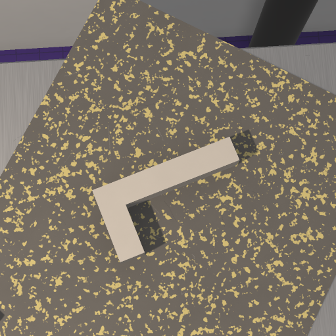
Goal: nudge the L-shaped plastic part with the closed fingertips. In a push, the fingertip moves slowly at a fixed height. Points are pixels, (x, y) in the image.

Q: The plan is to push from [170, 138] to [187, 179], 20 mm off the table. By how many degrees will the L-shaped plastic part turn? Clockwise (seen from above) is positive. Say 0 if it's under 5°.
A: 19
